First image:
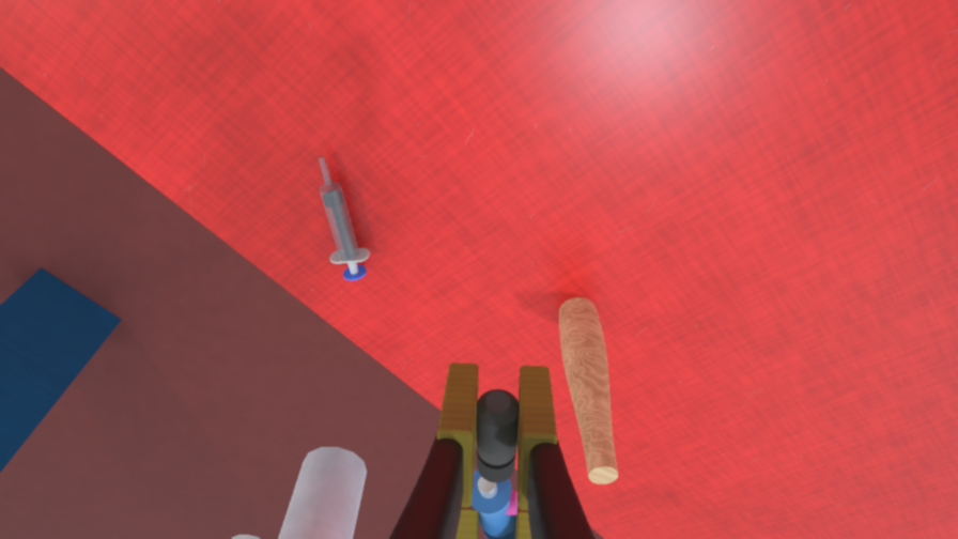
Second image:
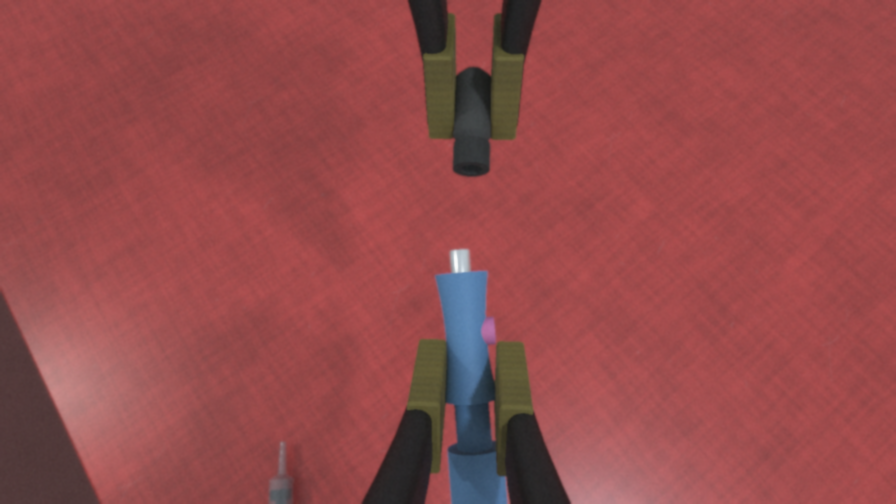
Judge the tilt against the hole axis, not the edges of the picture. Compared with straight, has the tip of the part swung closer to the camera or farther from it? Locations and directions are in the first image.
closer
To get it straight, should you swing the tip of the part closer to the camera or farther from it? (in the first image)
farther
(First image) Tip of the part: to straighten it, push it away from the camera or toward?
Away
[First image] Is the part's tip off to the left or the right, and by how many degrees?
The left, 6°
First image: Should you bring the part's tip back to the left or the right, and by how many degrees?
The right, 6°
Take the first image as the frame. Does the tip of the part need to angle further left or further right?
Further right
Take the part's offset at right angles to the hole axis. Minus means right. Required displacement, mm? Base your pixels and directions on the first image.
-2.1 mm
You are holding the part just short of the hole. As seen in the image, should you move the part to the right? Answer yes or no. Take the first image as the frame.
Yes
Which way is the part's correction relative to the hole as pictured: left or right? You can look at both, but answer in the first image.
Right
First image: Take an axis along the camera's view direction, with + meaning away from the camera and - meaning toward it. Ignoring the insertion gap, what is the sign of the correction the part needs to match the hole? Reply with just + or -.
-
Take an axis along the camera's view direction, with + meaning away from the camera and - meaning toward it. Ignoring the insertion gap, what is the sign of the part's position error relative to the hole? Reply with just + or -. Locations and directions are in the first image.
+
